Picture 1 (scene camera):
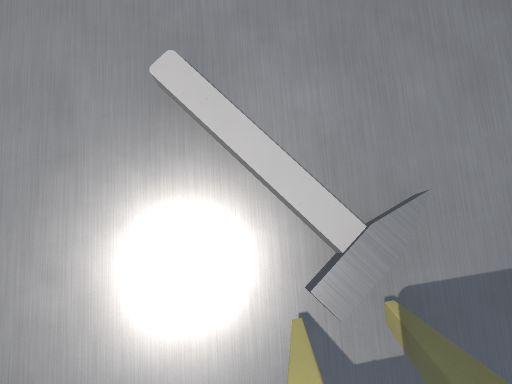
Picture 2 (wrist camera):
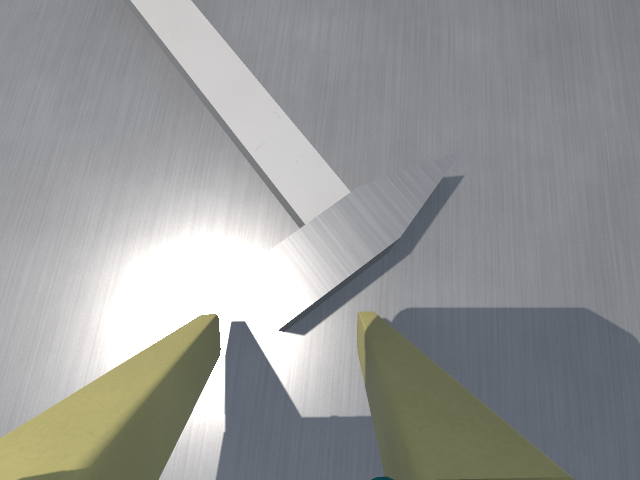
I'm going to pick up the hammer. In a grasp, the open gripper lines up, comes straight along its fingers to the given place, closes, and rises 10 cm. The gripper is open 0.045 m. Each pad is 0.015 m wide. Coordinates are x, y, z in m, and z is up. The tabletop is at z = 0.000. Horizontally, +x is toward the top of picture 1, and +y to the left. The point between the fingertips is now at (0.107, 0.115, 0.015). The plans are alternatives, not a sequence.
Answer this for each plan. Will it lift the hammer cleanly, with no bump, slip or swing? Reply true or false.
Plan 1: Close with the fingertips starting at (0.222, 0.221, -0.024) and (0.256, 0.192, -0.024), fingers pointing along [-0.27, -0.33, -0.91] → false
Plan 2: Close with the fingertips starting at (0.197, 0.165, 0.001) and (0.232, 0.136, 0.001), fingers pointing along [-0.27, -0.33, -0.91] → false
